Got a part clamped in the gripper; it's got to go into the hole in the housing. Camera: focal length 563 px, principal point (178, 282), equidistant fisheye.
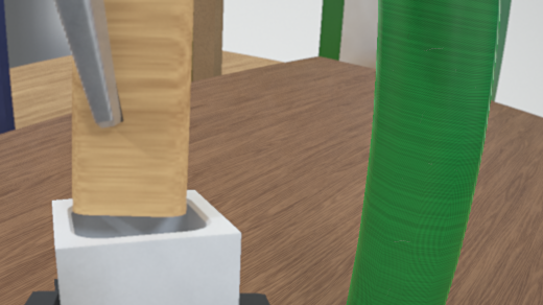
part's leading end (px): (131, 203)
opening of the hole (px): (135, 214)
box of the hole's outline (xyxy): [69, 194, 215, 239]
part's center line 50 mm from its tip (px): (135, 11)
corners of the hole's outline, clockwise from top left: (69, 203), (182, 194), (215, 228), (76, 239)
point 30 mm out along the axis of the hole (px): (132, 96)
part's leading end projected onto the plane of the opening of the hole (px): (131, 208)
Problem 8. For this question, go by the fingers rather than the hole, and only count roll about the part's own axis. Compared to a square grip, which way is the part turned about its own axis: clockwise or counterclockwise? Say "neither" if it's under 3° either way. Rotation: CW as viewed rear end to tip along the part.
counterclockwise
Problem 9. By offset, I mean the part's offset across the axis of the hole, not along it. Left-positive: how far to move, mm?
-1 mm
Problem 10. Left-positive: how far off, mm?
1 mm
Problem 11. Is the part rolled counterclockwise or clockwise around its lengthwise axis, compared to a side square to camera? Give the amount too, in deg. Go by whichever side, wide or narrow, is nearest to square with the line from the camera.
clockwise, 4.3°
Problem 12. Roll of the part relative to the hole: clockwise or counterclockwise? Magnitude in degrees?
clockwise, 13.0°
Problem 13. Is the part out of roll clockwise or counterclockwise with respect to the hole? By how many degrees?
clockwise, 13.0°
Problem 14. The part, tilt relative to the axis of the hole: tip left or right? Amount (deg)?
left, 2.7°
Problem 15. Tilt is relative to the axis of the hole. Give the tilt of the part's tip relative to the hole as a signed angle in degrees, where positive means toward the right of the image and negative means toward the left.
-2.7°
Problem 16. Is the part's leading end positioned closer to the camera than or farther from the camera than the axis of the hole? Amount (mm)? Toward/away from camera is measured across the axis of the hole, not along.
farther, 6 mm
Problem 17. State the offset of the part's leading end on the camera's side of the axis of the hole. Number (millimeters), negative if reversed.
-6
